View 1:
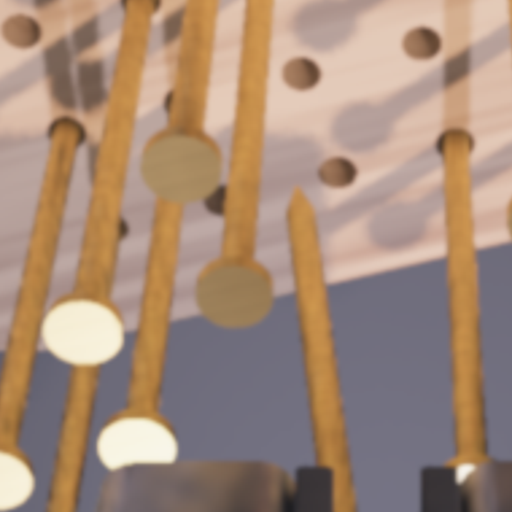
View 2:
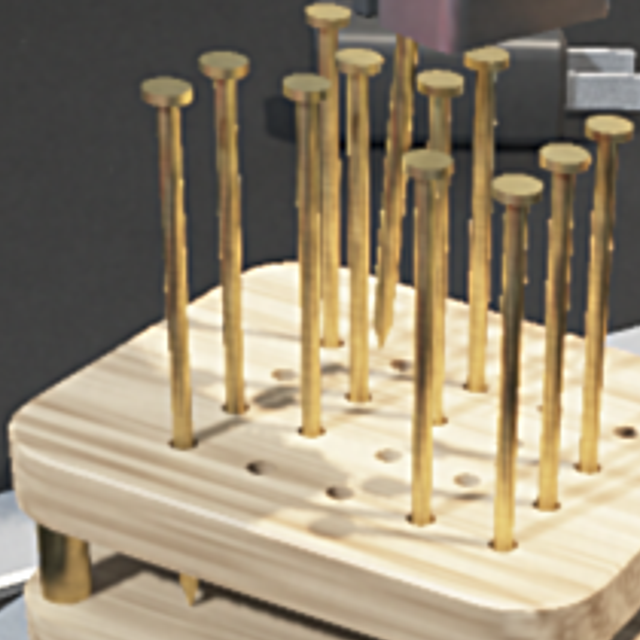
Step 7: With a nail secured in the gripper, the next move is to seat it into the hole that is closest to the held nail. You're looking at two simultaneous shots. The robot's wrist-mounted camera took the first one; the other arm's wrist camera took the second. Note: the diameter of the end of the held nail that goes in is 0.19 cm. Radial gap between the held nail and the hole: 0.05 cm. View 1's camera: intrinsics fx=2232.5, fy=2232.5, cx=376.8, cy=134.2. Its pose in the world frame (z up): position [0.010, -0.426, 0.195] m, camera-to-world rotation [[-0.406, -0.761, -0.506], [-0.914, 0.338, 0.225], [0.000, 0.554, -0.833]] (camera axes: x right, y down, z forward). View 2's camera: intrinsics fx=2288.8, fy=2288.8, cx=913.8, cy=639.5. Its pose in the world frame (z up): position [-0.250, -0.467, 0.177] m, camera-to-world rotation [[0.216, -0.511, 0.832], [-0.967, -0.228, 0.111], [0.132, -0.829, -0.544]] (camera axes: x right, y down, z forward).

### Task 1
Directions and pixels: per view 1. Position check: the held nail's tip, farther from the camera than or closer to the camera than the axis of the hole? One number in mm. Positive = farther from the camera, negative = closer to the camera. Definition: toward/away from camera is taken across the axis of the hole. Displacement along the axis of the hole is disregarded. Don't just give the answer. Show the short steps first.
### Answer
View 1: tip at (297,187), hole at (301,73)
View 2: tip at (380,349), hole at (388,455)
Let g be the gap along the axis, d the offset away from view 1's camera, and s the offset to the right in view 1
s ≈ 0.1 mm
In view 1 it looks 7.4 mm out along the axis: 0.53 g + 0.85 d = 7.4
In view 2 it looks 10.2 mm out along the axis: 0.87 g - 0.31 d - 0.38 s = 10.2
Solving: g = 12.2 mm, d = 1.1 mm
Final answer: 1.1
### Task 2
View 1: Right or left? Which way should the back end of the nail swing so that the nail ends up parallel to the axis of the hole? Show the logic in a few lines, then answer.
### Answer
Tip at (297,187)
20 mm back along its center line: (322,384)
If it were straight, that would be at (286,384)
The difference has a component of 36.0 px right
At about 17.16 px/mm, that's 36.0 / 17.16 = 2.1 mm
Its back end leans asin(2.1 / 20) = 6° that way, so its tip points left
Final answer: left
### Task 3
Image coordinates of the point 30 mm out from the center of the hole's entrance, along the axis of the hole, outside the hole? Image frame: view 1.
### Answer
(287,345)
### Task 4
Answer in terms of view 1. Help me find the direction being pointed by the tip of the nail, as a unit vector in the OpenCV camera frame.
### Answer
[-0.10, -0.55, 0.83]
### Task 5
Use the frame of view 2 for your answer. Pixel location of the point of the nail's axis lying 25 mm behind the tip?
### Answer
(401,110)
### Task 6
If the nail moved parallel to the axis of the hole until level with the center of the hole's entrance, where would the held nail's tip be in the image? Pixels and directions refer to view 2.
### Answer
(379,459)
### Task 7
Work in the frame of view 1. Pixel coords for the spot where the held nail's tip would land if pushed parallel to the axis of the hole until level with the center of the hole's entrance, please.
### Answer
(302,88)
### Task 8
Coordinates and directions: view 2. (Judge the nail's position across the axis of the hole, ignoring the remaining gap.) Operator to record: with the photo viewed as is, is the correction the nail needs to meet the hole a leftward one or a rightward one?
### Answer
Rightward
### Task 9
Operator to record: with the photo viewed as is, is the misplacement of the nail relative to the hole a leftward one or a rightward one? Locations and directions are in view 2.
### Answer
Leftward
